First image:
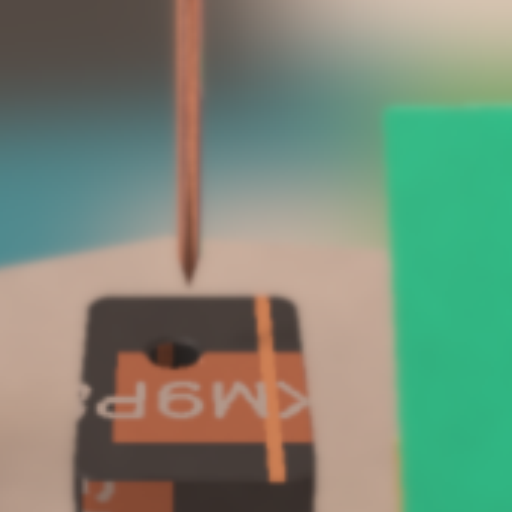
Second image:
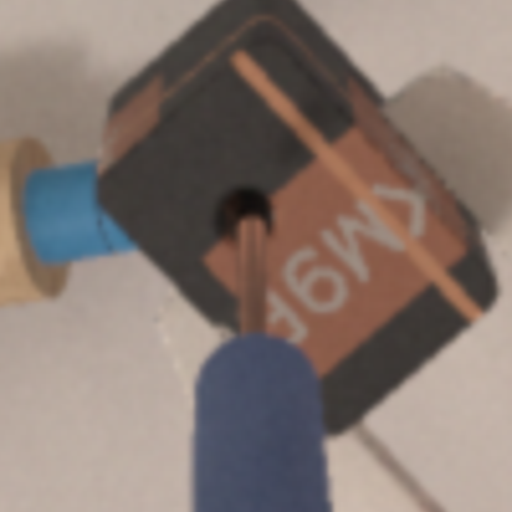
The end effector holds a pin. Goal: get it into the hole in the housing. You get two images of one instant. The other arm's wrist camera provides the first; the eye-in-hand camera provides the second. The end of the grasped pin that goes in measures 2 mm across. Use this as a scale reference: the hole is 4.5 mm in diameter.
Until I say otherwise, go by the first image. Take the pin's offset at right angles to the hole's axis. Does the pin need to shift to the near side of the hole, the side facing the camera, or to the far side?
near
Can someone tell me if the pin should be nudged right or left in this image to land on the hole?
It should be nudged left.
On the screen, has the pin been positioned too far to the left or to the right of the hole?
It has been positioned too far to the right.
